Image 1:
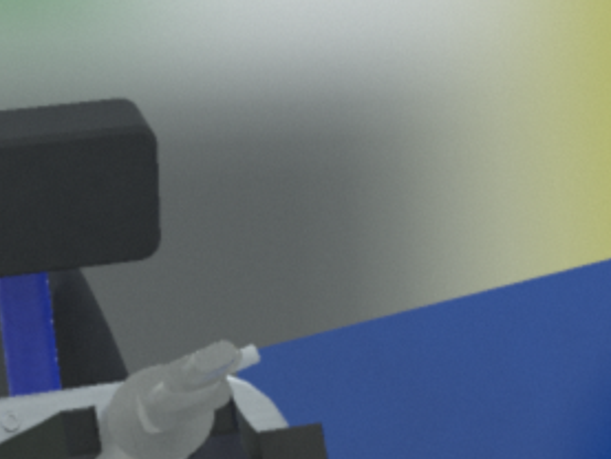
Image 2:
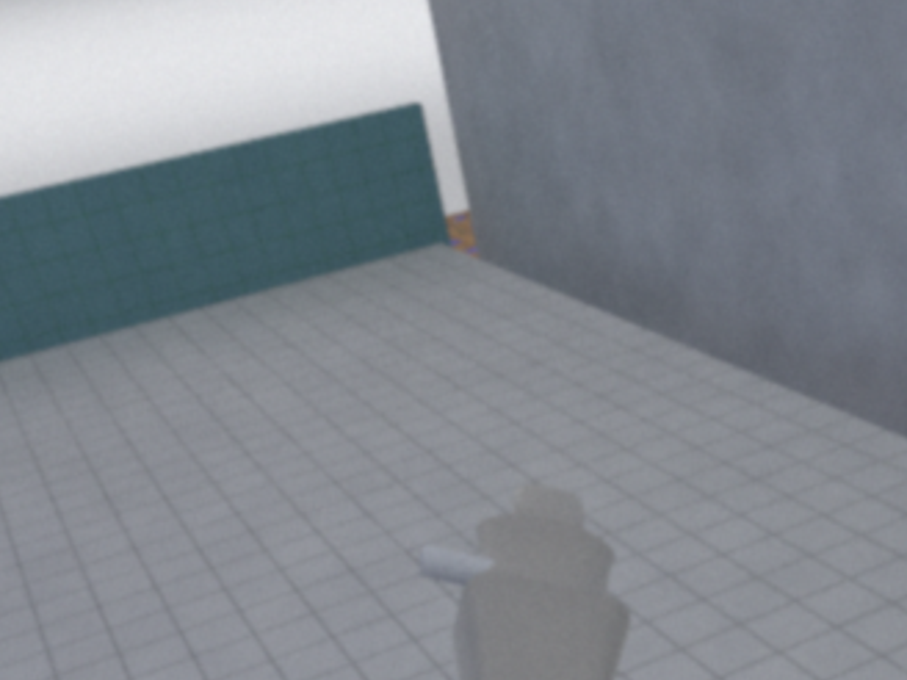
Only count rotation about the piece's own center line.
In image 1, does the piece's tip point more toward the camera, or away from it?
toward
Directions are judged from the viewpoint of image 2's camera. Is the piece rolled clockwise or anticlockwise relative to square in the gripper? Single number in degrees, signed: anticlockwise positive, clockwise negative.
-15
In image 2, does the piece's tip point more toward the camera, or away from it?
away
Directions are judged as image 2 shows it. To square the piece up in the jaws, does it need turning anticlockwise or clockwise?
anticlockwise
